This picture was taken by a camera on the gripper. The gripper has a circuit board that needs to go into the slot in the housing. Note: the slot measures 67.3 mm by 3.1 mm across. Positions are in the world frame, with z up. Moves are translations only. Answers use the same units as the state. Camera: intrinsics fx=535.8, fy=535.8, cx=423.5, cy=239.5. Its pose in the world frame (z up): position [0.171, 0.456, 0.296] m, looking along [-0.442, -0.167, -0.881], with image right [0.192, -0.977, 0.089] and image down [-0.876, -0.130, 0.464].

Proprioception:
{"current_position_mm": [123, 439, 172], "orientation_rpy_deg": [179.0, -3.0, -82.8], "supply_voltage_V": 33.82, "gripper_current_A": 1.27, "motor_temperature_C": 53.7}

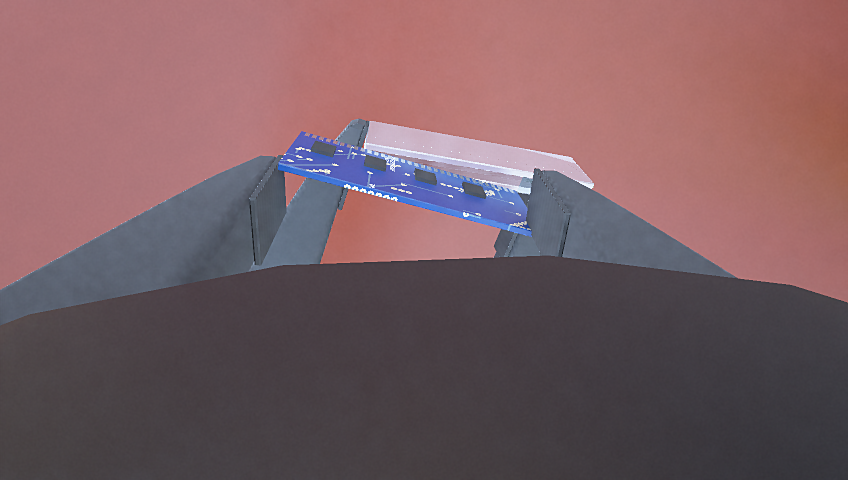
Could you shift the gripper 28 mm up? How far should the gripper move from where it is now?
[0, 0, 28]
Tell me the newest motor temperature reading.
53.7 C
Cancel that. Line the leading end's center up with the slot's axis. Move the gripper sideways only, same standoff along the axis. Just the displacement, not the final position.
[0, -21, 1]
